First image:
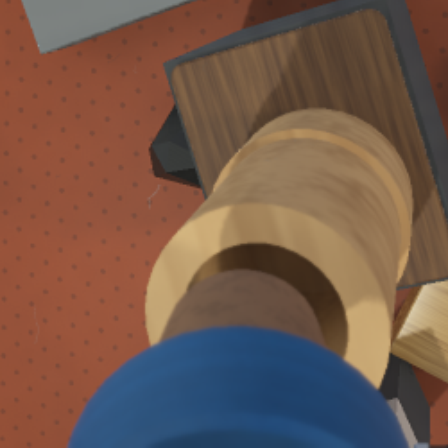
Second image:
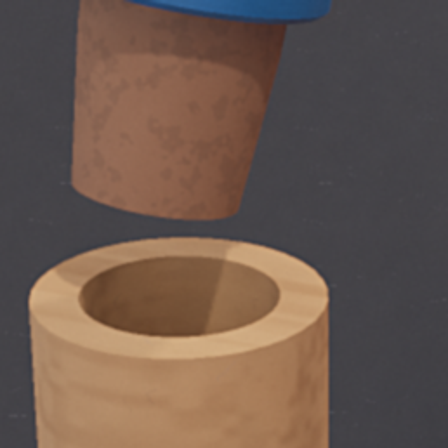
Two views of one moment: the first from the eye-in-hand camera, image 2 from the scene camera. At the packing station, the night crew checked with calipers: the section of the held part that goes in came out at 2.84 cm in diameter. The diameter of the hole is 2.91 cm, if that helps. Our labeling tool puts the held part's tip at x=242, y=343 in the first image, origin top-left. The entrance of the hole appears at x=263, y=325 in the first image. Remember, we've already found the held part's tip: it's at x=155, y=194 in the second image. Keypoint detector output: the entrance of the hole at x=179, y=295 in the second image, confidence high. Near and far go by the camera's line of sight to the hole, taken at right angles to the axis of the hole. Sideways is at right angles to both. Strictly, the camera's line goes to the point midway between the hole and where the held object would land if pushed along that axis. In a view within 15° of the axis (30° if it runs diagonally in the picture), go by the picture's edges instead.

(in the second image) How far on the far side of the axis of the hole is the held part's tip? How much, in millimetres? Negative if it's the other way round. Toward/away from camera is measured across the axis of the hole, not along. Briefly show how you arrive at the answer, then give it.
The second image: tip at x=155, y=194, hole at x=179, y=295
The first image: tip at x=242, y=343, hole at x=263, y=325
Let g be the gap along the axis, d the offset away from the second image's camera, and s the offset to the right in the second image
s ≈ -3.0 mm
In the second image it looks 14.4 mm out along the axis: 0.91 g + 0.41 d = 14.4
In the first image it looks 3.7 mm out along the axis: 0.49 g - 0.81 d + 0.33 s = 3.7
Solving: g = 14.5 mm, d = 3.0 mm
So: 3.0
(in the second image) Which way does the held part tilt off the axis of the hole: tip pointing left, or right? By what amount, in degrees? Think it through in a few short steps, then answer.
Tip at x=155, y=194
20 mm back along its center line: x=177, y=58
If it were straight, that would be at x=151, y=61
The difference has a component of 26.1 px right
At about 7.22 px/mm, that's 26.1 / 7.22 = 3.6 mm
Its rear end leans asin(3.6 / 20) = 10° that way, so its tip points left
So: left, 10 deg
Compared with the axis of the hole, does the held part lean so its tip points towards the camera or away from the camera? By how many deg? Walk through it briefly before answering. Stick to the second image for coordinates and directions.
If it were straight, the held part would be seen about 68° from end-on
It's seen about 76° from end-on
Its rear end leans 76 - 68 = 8° away from the camera, so its tip points towards the camera
So: towards, 8 deg
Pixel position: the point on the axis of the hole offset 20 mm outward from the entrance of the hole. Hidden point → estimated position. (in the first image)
x=234, y=389
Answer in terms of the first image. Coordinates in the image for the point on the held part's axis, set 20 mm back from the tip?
x=240, y=429
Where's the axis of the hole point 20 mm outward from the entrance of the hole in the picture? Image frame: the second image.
x=175, y=165
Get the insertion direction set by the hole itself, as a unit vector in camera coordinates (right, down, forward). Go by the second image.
[-0.04, 0.89, 0.45]
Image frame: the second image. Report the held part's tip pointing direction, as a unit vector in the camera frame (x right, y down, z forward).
[-0.20, 0.93, 0.30]
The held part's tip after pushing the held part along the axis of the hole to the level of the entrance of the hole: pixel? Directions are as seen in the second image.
x=158, y=287
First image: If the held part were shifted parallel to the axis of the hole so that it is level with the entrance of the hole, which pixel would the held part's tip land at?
x=262, y=301
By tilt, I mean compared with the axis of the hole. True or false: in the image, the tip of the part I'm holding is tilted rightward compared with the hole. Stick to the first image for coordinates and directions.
False
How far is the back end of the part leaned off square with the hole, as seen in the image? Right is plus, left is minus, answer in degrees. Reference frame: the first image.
12°
